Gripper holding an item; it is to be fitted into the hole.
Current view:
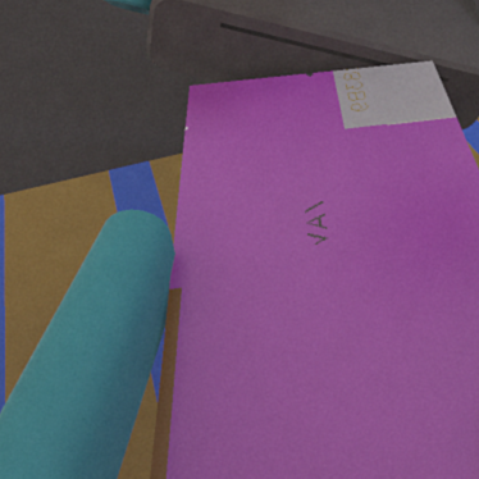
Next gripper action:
Swing the item's rear end 6° to the left and 3° further from the camera, pivoting on its tip. Turn it 20° clockwise, as seen from its rear end. Shift the item 6 mm to the right and 2 mm nearer to the camera. Then push it straight in.
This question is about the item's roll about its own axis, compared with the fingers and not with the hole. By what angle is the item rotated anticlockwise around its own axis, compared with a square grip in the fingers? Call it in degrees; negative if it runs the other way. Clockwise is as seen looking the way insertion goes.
1
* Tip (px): (313, 74)
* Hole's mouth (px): (341, 54)
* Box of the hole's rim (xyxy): [224, 23, 445, 81]
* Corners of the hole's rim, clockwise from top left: (225, 23), (445, 77), (443, 81), (224, 28)
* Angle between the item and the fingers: 17°
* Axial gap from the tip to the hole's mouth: 4 mm
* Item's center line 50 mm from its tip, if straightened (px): (312, 295)
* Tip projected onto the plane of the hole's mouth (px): (314, 60)
